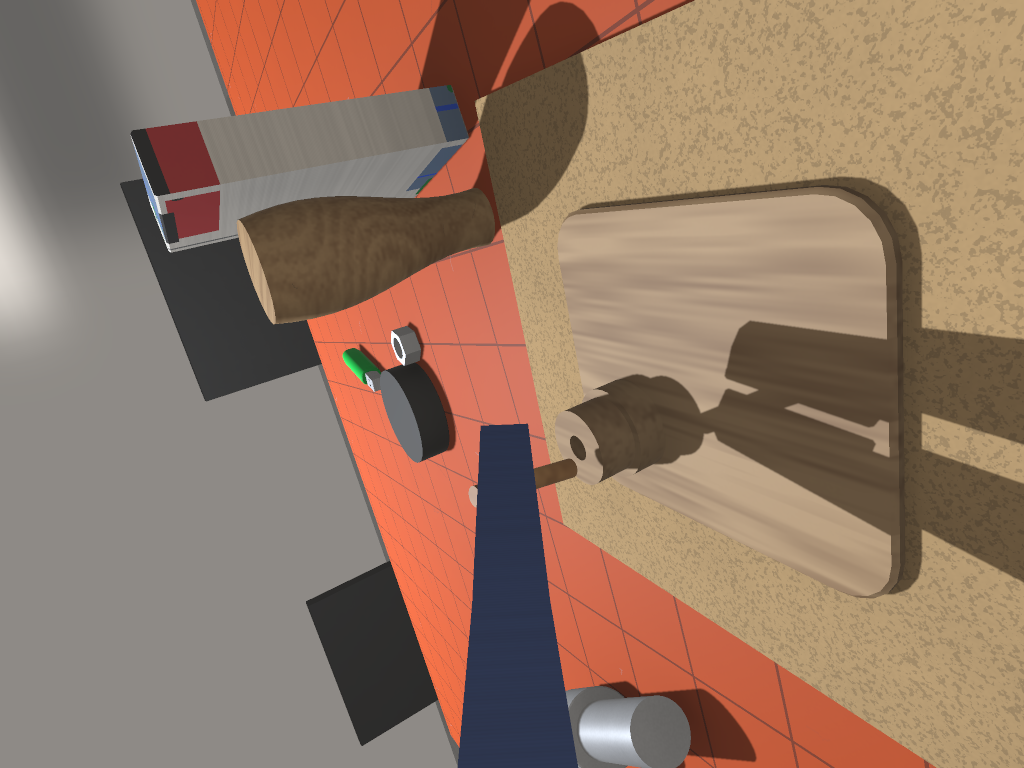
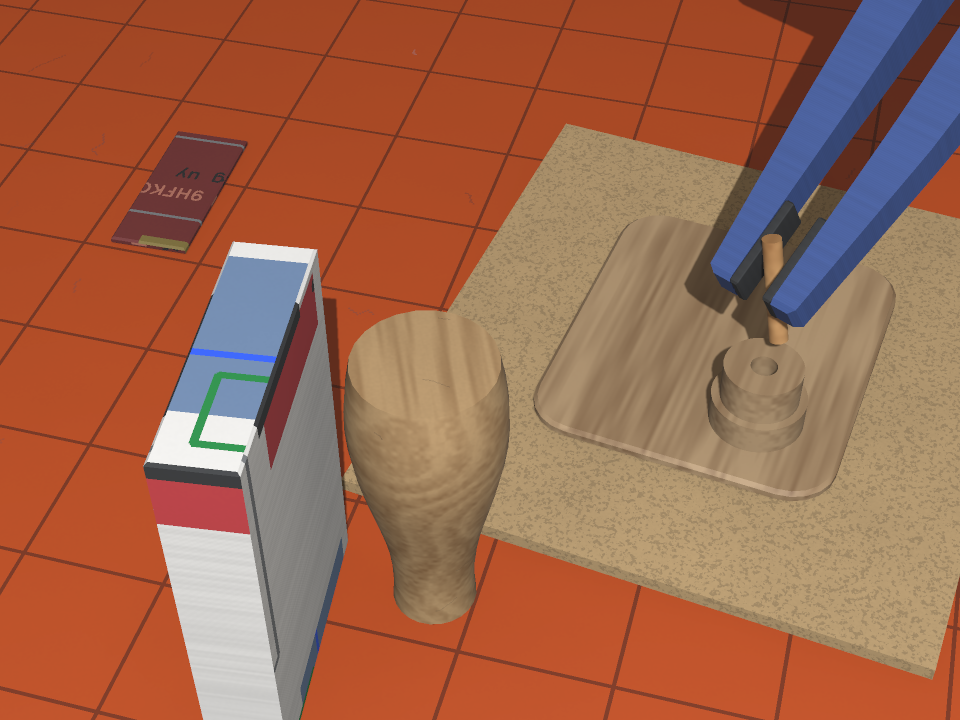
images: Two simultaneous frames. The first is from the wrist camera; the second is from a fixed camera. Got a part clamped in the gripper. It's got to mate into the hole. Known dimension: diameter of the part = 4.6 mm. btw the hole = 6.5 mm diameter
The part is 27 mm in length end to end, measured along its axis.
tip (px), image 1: [570, 468]
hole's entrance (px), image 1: [577, 448]
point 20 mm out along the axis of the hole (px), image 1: [508, 480]
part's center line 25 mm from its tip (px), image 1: [483, 494]
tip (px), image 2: [778, 339]
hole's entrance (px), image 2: [764, 366]
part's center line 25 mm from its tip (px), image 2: [772, 246]
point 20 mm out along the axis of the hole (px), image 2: [774, 304]
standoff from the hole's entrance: 5.6 mm
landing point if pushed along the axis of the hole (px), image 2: [775, 356]
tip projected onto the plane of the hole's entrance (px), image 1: [589, 458]

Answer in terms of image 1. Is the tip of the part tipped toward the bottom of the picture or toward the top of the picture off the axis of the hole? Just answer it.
down

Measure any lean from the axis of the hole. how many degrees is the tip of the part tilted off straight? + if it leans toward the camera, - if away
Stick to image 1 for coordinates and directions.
-13.3°

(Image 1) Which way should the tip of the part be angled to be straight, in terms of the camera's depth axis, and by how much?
Toward the camera, 13.3°

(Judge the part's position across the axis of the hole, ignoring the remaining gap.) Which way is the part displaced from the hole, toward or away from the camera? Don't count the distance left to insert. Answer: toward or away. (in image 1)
toward

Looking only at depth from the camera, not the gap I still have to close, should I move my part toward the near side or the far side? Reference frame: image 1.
Toward the far side.

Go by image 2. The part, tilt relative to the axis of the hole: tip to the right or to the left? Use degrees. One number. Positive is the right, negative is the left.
11.3

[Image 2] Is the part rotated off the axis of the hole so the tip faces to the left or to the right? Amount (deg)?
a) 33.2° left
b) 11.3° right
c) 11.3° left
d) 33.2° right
b
